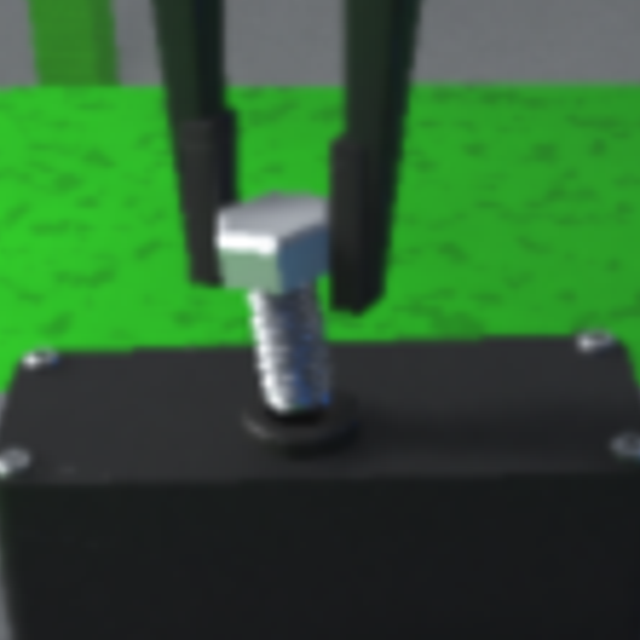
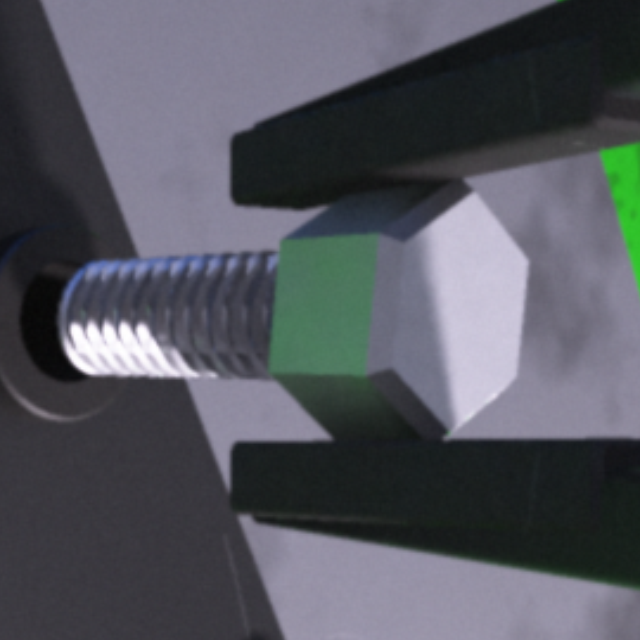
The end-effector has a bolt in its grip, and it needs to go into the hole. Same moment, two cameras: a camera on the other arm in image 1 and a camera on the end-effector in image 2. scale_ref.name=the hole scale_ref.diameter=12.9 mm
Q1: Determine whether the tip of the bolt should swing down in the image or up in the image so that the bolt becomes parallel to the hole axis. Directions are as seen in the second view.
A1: Down
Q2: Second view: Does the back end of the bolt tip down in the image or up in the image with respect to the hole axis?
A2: Down
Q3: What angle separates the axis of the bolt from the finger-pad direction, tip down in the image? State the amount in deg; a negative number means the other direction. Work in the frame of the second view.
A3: -5
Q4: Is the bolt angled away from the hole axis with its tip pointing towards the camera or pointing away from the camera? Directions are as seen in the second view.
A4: Towards
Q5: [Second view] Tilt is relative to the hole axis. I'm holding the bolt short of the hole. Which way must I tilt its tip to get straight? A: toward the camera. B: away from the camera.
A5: B
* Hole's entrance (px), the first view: [301, 409]
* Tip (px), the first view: [300, 392]
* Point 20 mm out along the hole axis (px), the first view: [298, 308]
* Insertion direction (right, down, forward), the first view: [0.09, 0.84, 0.54]
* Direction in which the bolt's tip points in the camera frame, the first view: [0.20, 0.81, 0.55]
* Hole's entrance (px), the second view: [68, 322]
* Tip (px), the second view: [96, 317]
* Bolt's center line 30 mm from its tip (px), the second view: [398, 313]
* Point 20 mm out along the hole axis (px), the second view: [232, 301]
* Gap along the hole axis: 3.6 mm
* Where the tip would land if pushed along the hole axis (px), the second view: [70, 321]
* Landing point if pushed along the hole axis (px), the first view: [301, 410]
